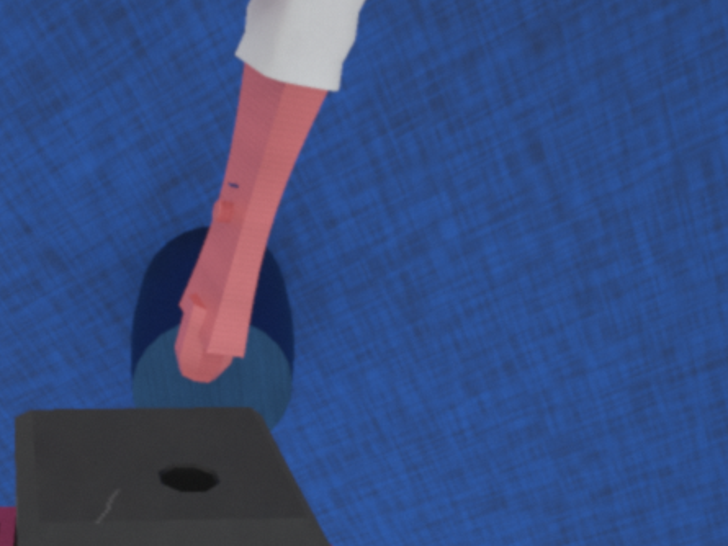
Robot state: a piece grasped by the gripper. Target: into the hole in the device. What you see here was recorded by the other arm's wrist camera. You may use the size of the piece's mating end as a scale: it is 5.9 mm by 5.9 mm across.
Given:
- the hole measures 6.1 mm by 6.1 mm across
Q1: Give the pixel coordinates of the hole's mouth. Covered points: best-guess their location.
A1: [188, 477]
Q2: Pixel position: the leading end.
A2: [197, 373]
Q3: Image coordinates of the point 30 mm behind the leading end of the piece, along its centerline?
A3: [282, 81]
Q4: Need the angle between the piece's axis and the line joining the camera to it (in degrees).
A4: 67.1°
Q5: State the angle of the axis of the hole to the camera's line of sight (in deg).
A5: 61.8°
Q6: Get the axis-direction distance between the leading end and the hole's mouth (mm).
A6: 11.9 mm
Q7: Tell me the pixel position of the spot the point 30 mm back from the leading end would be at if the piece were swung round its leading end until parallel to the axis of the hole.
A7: [226, 73]
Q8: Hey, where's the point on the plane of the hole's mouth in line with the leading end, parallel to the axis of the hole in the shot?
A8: [188, 468]
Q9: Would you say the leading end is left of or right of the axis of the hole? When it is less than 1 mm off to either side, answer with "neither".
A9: neither
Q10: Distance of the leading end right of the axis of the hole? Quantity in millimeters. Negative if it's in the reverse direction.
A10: -0.2
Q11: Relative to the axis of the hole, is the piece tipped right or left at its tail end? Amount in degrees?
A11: right, 10.0°
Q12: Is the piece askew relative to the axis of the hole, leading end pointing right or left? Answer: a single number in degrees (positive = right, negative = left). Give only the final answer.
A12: -10.0
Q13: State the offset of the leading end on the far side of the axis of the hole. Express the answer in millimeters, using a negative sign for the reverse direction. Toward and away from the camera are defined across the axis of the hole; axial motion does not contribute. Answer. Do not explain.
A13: 2.2
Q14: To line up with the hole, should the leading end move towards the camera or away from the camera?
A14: towards
